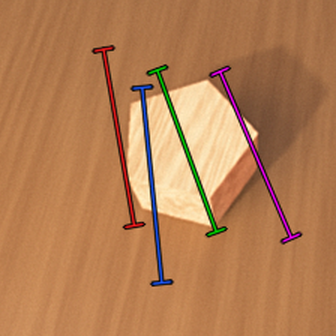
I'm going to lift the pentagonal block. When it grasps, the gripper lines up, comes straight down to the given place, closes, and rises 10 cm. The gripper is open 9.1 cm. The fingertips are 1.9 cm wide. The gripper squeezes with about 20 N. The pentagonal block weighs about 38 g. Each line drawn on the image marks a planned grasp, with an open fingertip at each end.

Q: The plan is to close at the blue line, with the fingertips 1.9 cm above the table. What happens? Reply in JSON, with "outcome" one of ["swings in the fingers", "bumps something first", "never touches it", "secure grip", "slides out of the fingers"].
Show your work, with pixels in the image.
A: Open fingertips: (142, 87) and (161, 282)
Way in: clear.
The fingers overlap it by 1.3 cm from their tips.
Width at the pads: 4.1 cm
Once gripped, the pads press on it about 20° from head-on.
Weight: about 38 g
Center of mass: (190, 155), 1.8 cm horizontally from the middle of where it's gripped
The pads can hold that.
Answer: {"outcome": "secure grip"}
